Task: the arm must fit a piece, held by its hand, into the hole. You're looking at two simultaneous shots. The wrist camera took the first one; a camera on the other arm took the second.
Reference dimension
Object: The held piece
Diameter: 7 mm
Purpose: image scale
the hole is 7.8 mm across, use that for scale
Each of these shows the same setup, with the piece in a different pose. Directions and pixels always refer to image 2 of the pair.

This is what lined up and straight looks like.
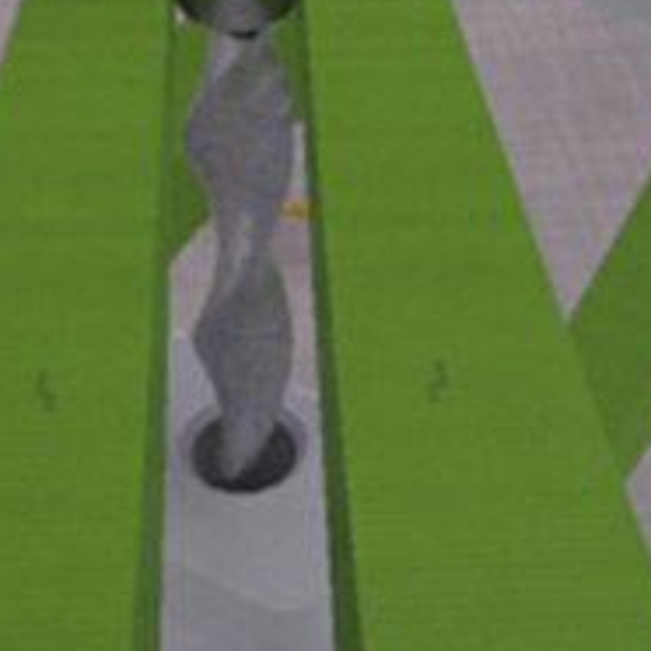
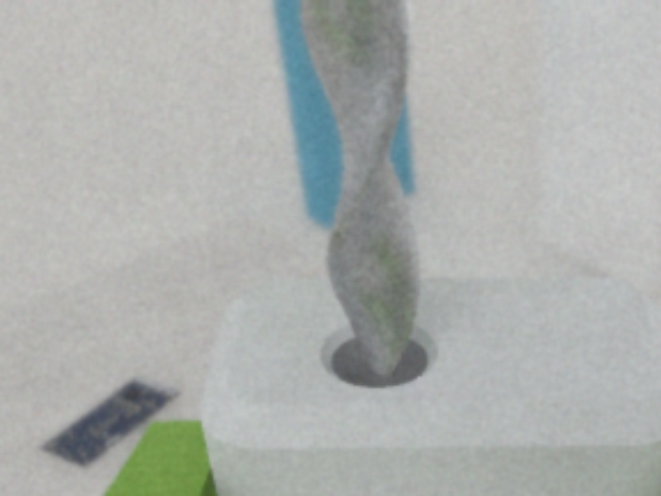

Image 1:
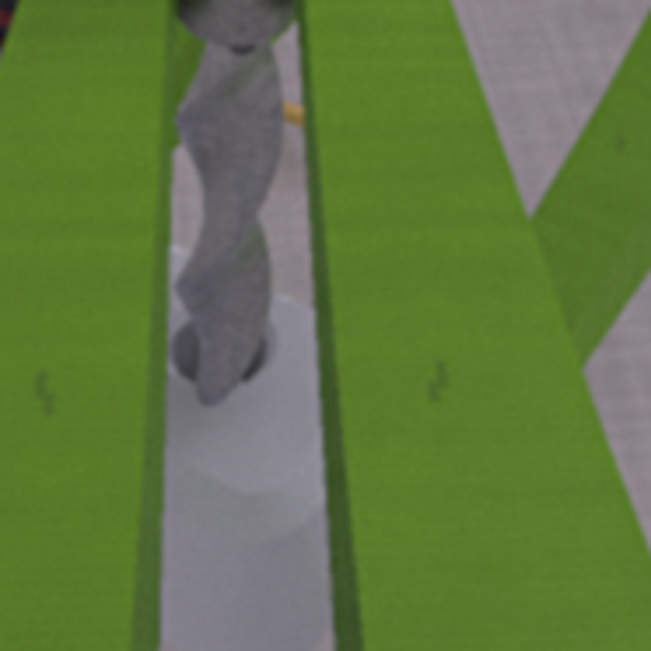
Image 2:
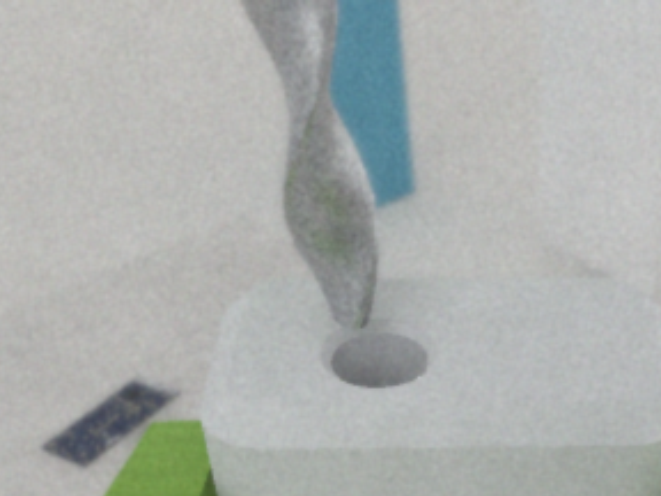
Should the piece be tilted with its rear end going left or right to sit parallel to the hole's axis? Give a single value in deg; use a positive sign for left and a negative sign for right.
-6
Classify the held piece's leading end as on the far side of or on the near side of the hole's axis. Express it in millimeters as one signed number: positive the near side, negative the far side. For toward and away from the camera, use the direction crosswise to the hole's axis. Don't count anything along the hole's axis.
-3.6
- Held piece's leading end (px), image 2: (349, 309)
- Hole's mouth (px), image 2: (379, 352)

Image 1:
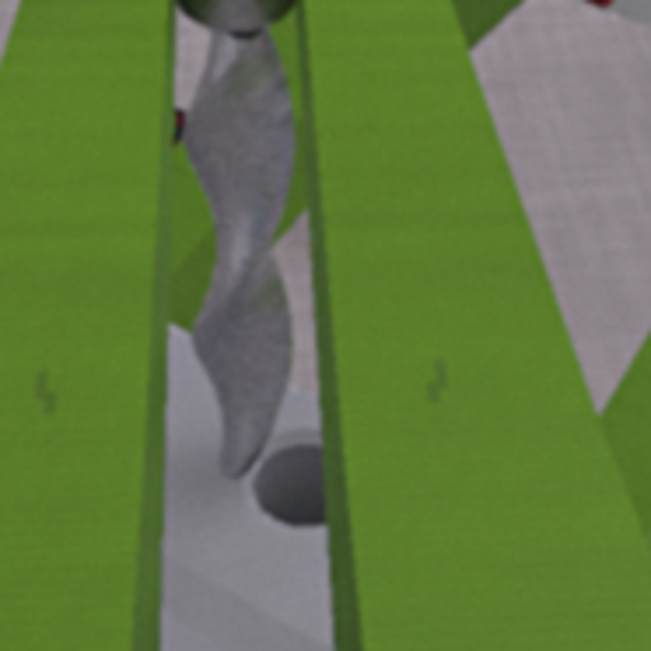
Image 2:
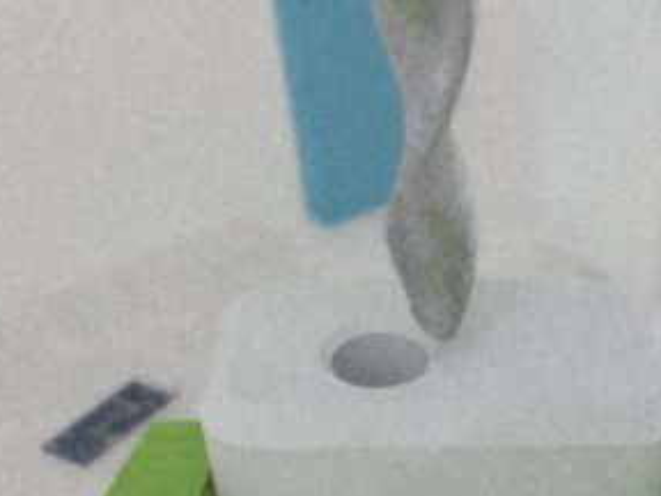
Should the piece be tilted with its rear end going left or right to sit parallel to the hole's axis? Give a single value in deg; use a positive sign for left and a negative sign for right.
0
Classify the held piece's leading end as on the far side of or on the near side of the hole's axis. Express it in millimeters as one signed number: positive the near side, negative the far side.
-1.3
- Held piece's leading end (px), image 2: (433, 316)
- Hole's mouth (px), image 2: (379, 352)

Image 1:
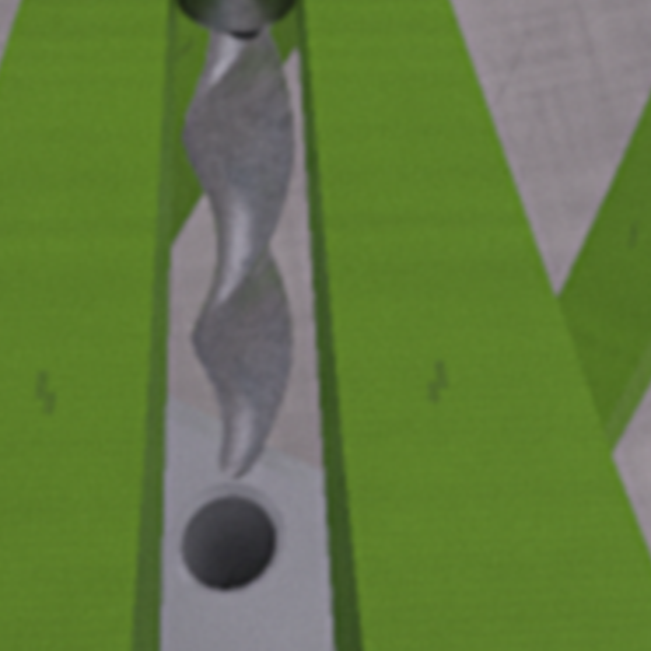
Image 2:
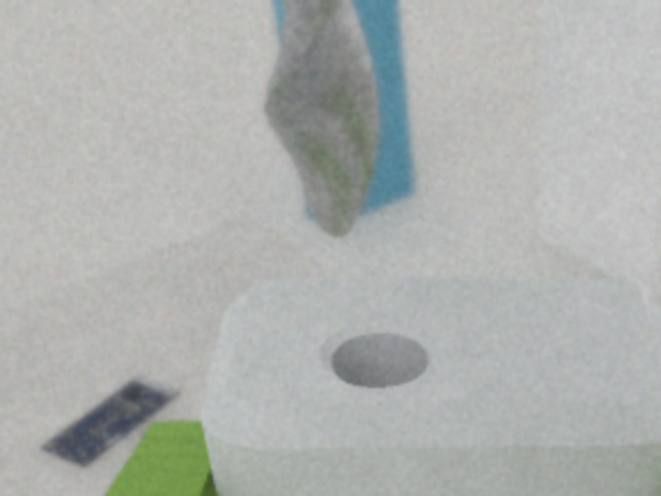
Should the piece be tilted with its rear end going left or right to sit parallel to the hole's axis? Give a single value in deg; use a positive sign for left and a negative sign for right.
1
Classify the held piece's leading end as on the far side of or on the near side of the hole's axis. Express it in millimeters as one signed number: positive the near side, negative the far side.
3.3
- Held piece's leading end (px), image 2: (328, 197)
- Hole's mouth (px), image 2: (379, 352)
